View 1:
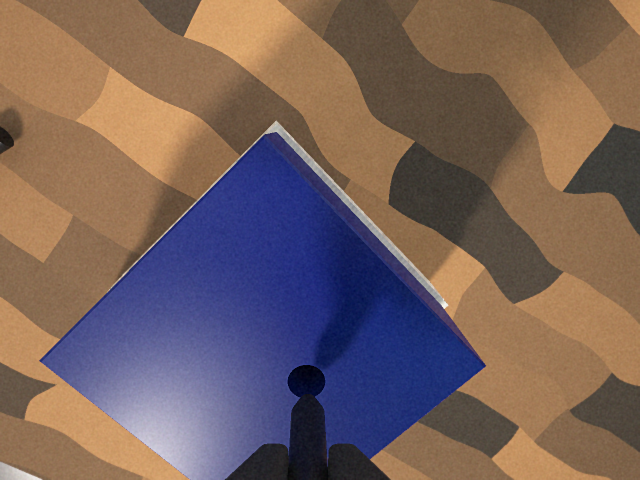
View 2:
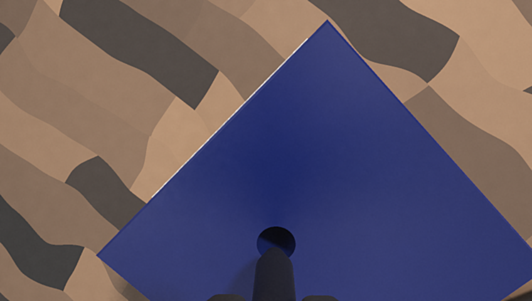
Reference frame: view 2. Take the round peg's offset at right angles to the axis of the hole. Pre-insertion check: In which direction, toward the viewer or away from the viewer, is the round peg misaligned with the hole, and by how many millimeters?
Toward the viewer, 1.4 mm
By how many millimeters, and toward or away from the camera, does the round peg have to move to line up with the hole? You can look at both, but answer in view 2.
1.4 mm away from the camera.
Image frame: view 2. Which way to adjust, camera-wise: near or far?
Far.
